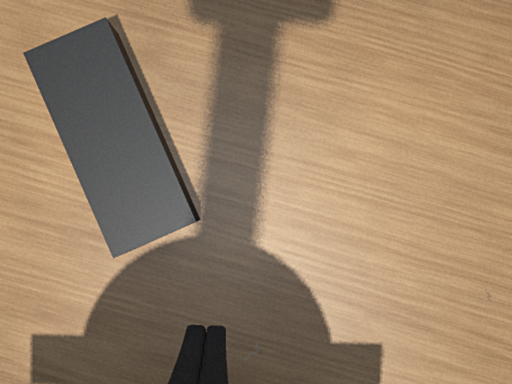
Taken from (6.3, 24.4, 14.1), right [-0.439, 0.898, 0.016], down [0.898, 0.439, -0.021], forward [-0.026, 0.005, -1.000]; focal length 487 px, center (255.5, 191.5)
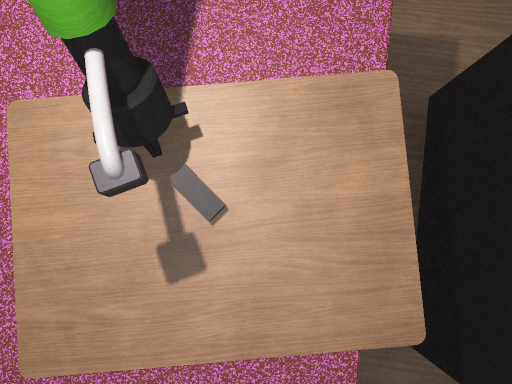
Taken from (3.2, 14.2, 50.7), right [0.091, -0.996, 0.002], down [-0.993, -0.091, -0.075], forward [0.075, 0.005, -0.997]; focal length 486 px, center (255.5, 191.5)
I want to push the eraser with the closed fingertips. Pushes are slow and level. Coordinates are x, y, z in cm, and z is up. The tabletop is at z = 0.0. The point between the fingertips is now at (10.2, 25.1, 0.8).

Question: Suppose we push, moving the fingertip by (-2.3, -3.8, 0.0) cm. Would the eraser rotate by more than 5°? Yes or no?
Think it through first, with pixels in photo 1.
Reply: The push goes from (206, 344) to (120, 207).
In photo 1, it goes mostly up.
The center of mass is at (116, 140).
The push's line passes left of the center of mass.
Pushing up, left of the center of mass, turns it clockwise.
Answer: Yes

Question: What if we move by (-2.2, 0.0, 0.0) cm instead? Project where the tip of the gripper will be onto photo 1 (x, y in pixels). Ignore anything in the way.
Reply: (244, 270)

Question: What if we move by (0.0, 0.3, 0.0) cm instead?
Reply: (218, 350)

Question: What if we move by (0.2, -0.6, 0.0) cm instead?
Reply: (183, 341)
